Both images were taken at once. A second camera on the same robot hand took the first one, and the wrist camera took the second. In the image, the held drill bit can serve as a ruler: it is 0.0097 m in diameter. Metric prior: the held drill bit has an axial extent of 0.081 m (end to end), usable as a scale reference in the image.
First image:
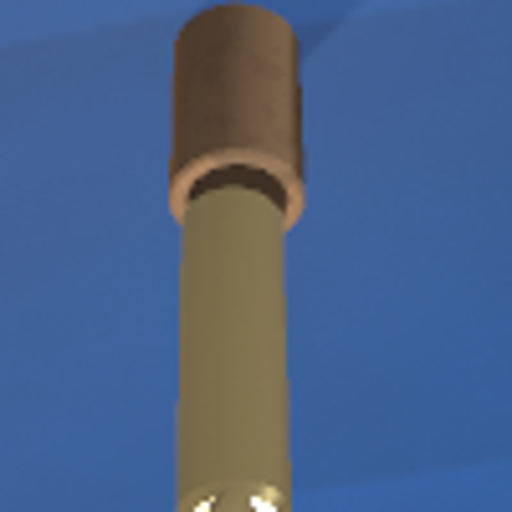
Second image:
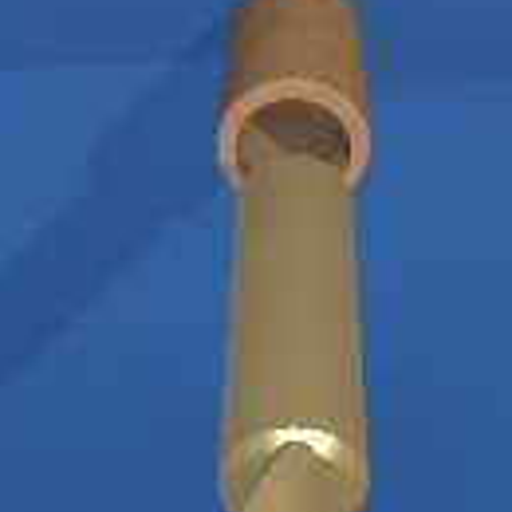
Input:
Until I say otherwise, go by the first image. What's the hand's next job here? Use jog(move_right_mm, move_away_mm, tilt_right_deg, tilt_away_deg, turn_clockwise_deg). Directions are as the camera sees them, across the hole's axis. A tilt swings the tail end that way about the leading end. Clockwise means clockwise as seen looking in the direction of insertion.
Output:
jog(0.5, 2.2, 0, 0, 0)
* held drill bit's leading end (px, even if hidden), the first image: (232, 216)
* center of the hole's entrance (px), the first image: (237, 201)
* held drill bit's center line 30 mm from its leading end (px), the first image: (233, 465)
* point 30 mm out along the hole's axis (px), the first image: (239, 441)
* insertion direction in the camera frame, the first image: [-0.03, -0.81, 0.59]
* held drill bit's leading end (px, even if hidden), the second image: (294, 198)
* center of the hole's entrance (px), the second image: (292, 149)
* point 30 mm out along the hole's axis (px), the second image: (291, 365)
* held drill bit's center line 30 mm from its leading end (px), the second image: (293, 431)
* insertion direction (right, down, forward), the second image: [0.01, -0.41, 0.91]
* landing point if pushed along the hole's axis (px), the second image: (294, 172)
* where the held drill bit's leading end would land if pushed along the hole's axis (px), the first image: (232, 185)
